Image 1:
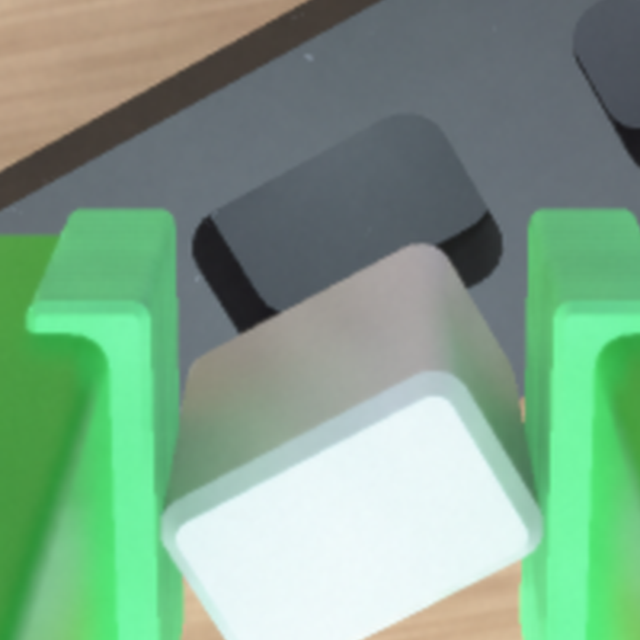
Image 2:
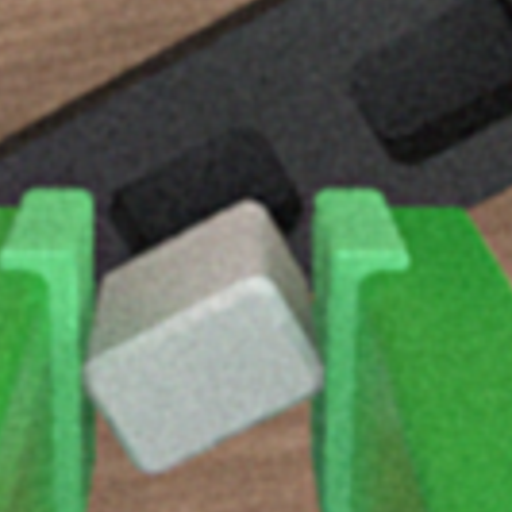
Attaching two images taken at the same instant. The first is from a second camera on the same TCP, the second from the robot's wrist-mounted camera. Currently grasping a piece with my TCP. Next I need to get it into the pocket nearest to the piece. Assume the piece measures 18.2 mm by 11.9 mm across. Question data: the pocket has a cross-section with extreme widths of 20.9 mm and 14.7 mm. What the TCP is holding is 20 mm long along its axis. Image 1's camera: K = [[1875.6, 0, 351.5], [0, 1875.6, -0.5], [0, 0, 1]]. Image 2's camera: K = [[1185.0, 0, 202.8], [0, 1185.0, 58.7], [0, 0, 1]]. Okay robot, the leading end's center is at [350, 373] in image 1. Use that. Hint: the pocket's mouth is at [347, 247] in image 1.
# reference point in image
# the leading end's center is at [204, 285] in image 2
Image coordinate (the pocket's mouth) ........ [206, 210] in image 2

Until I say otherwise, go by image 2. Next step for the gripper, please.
It's lined up and straight, so guide it straight in.
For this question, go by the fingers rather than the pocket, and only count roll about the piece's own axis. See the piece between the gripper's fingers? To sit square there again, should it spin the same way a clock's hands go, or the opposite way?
It should spin the same way as a clock's hands, by 30°.
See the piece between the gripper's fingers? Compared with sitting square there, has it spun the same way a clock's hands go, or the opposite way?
It has spun the opposite way to a clock's hands, by 30°.
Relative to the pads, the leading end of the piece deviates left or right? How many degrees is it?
0°
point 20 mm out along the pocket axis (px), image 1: [348, 361]
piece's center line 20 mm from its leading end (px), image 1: [351, 537]
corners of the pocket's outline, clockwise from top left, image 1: [174, 232], [423, 96], [519, 262], [274, 391]
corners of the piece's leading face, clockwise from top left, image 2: [107, 282], [251, 205], [300, 288], [158, 363]
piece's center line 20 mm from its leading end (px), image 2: [203, 382]
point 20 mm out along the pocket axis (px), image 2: [205, 278]
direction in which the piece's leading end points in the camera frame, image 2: [0.00, -0.21, 0.98]
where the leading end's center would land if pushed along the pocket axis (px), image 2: [204, 210]
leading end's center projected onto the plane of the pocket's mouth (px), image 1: [349, 247]
